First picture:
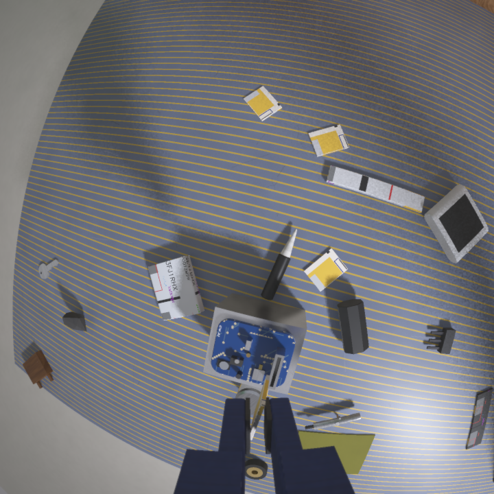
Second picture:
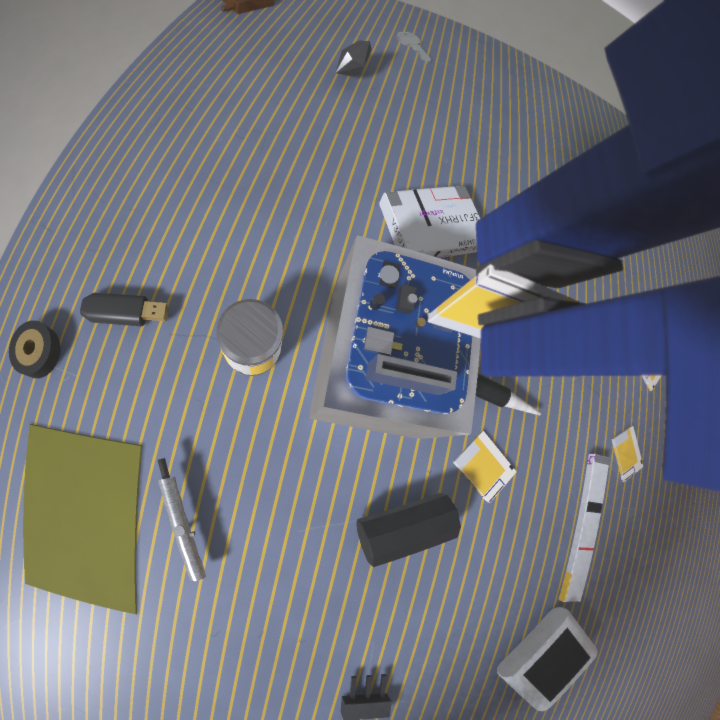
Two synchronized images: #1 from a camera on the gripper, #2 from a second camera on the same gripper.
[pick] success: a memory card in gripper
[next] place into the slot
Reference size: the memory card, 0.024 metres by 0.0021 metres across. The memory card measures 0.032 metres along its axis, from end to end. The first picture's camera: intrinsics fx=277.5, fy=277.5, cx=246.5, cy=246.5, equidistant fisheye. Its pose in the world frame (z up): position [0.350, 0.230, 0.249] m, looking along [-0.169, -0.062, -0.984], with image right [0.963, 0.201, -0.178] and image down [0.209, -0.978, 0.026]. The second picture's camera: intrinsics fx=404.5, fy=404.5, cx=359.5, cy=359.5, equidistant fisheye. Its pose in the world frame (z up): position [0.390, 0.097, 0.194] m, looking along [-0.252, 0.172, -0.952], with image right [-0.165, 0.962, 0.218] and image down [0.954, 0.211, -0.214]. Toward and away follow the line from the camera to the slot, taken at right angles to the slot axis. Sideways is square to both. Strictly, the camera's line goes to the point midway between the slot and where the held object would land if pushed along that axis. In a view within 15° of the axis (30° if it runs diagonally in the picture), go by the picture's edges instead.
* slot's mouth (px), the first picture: (275, 372)
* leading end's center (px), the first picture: (262, 391)
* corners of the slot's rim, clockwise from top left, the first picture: (277, 357), (281, 357), (273, 387), (269, 386)
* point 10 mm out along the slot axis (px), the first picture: (274, 379)
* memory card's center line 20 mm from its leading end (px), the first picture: (258, 410)
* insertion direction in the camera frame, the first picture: [0.18, -0.03, 0.98]
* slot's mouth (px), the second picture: (417, 372)
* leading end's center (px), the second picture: (469, 331)
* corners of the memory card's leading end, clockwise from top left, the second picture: (428, 314), (508, 340), (507, 347), (427, 322)
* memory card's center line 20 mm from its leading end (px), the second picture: (510, 308)
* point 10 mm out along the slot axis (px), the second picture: (429, 366)
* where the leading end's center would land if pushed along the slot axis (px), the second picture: (425, 358)
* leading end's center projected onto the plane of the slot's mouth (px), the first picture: (268, 368)
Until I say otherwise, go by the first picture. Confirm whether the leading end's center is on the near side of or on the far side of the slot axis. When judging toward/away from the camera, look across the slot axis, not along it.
near side
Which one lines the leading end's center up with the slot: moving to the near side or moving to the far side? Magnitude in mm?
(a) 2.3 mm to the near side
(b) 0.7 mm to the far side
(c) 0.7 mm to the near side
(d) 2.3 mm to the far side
d
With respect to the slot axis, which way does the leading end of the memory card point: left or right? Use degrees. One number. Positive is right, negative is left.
-1
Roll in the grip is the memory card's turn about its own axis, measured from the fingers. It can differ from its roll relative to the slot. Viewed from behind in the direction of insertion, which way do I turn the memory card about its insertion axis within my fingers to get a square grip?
Anticlockwise
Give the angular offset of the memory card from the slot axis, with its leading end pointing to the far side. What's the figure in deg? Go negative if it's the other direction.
0
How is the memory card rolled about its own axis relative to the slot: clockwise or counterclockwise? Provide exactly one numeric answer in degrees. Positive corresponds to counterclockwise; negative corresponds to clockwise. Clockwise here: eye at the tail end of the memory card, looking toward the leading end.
-3
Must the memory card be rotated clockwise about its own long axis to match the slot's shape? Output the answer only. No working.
no
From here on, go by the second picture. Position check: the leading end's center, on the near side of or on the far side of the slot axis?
far side
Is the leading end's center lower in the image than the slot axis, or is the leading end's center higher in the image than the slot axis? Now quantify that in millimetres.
2.8 mm higher
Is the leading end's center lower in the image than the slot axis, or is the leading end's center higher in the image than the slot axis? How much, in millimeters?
2.8 mm higher
